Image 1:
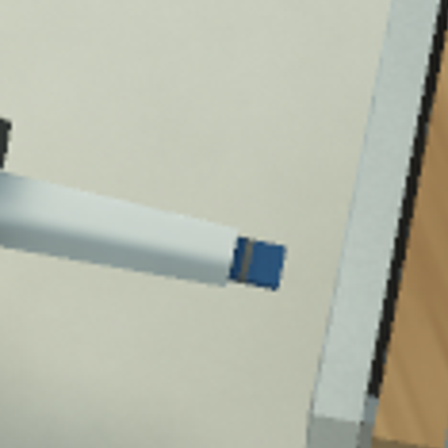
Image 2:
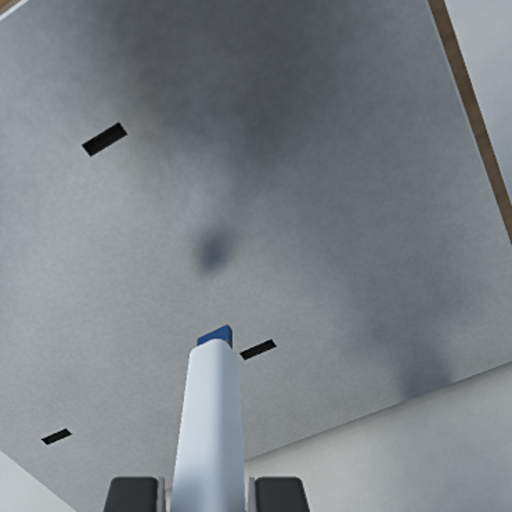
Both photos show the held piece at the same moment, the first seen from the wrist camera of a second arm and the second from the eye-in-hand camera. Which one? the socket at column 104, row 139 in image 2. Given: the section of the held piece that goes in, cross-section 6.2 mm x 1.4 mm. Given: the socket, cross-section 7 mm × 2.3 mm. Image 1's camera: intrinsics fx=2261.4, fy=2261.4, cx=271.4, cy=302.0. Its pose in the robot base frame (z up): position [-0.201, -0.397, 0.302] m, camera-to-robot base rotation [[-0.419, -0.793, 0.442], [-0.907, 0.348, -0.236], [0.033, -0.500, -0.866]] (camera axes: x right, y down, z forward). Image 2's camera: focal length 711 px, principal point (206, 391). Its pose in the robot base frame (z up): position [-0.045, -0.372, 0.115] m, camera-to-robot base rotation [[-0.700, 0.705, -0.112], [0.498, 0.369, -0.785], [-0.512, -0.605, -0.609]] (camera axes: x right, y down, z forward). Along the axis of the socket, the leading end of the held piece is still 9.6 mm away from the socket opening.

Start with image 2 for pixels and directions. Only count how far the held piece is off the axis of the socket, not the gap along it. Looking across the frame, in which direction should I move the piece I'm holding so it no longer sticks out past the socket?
To the left.
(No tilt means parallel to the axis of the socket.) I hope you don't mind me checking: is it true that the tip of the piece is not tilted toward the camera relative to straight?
Yes
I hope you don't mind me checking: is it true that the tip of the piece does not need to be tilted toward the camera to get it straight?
No
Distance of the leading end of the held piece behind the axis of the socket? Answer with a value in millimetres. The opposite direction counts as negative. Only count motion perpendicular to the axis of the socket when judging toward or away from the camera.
+28.1
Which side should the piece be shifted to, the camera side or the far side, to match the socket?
The camera side, 28.1 mm.
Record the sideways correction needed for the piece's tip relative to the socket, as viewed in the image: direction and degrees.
Left, 2°
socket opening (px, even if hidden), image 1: (371, 140)
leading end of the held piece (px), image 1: (282, 268)
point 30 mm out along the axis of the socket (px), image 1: (122, 97)
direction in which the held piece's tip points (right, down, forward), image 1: [0.98, 0.21, 0.01]
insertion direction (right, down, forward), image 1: [0.98, 0.18, -0.06]
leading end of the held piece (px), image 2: (214, 333)
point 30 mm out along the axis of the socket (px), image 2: (79, 254)
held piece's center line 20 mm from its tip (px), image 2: (211, 413)
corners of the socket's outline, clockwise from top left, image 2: (81, 144), (119, 121), (128, 134), (90, 157)
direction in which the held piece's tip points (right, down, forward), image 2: [0.03, -0.65, 0.76]
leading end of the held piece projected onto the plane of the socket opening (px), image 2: (214, 299)
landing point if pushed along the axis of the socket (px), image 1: (353, 281)
